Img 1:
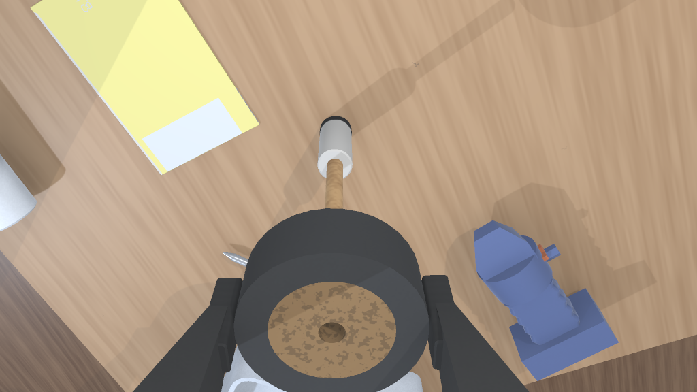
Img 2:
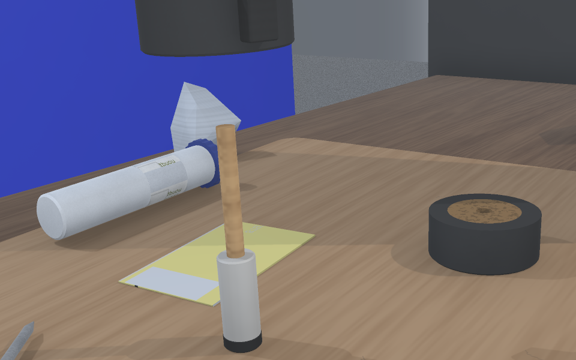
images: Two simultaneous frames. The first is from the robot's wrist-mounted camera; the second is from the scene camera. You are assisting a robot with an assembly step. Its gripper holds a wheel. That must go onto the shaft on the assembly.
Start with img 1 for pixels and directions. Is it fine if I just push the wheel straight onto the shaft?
Yes. It's lined up and straight, so slide it straight on.
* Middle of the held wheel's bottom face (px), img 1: [332, 281]
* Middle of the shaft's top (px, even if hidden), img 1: [333, 230]
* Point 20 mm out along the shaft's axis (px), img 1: [332, 266]
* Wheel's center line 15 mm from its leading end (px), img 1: [332, 316]
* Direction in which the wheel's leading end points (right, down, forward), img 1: [-0.02, -0.50, 0.87]
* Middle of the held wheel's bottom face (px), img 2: [218, 46]
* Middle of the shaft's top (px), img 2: [225, 126]
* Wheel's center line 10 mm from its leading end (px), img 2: [215, 15]
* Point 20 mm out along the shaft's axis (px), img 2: [220, 66]
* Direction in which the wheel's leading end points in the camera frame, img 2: [0.05, 0.95, 0.30]
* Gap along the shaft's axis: 0.027 m
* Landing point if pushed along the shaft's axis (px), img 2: [225, 126]
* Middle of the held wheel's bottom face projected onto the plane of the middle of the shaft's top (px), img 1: [334, 230]
